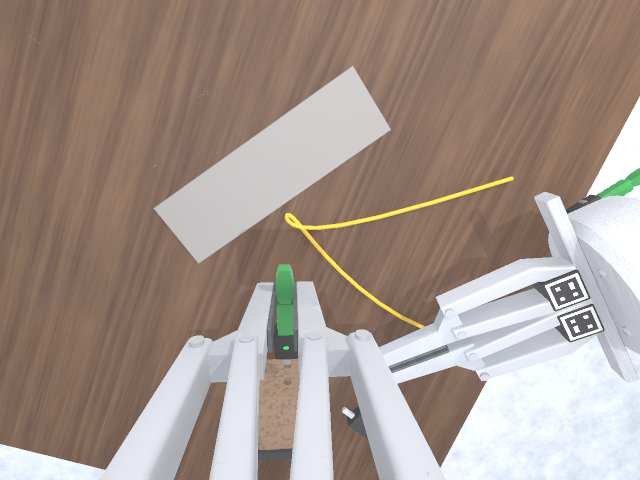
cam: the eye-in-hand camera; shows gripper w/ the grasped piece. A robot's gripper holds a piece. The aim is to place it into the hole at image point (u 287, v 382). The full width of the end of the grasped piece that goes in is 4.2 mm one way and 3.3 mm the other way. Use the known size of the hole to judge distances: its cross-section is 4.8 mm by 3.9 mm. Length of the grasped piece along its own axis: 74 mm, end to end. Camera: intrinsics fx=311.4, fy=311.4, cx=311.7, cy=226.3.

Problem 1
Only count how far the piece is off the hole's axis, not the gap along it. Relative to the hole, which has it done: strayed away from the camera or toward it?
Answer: away
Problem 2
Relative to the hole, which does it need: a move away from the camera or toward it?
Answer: toward
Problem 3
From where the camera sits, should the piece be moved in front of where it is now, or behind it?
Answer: in front
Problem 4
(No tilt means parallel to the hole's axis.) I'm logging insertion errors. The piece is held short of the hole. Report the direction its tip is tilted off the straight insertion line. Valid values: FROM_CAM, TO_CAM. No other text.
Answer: FROM_CAM
